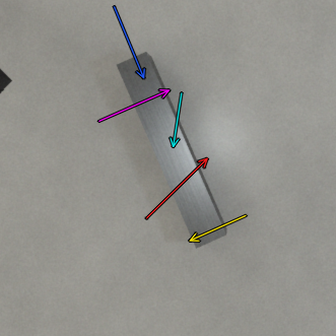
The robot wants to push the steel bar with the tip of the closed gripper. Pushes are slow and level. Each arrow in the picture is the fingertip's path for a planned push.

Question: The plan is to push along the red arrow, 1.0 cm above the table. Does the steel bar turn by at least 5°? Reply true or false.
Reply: true
